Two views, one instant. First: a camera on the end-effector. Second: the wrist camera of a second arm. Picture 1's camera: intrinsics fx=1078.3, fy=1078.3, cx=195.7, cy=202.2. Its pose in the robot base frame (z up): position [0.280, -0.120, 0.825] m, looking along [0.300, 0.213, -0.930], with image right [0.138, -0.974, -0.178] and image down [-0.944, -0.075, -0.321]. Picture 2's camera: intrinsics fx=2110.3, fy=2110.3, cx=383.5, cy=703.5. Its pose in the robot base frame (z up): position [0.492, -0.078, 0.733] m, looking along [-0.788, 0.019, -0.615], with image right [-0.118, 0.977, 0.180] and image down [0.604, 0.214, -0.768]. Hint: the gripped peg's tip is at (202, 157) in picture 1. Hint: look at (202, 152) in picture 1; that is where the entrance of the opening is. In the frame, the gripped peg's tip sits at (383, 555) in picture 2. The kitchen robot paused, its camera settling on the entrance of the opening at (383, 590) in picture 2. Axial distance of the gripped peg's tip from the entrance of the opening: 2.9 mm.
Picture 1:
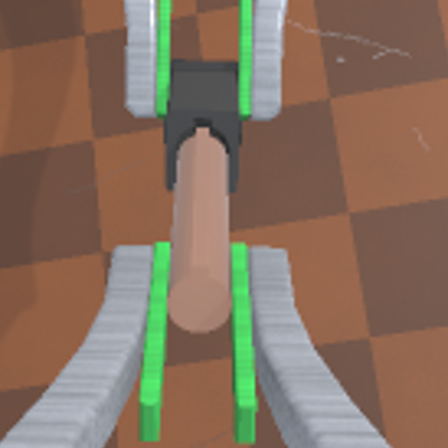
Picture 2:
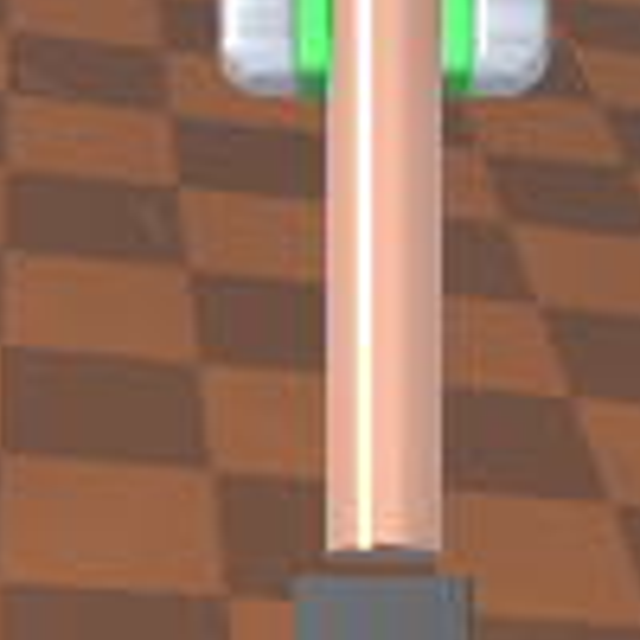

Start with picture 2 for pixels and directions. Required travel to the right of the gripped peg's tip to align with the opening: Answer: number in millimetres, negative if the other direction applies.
0.0

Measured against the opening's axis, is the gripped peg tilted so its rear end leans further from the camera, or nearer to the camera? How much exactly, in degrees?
0 degrees
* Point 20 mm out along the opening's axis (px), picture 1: (201, 194)
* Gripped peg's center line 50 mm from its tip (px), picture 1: (199, 286)
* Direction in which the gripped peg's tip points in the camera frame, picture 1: [0.01, -0.42, 0.91]
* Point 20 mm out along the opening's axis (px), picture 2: (383, 348)
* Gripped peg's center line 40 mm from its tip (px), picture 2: (383, 76)
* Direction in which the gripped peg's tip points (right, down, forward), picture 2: [0.00, 1.00, -0.09]
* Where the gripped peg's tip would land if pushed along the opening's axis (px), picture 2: (383, 590)
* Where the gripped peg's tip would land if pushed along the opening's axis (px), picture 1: (202, 152)

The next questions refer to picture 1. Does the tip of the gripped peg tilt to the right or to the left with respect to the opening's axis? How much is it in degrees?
0 degrees
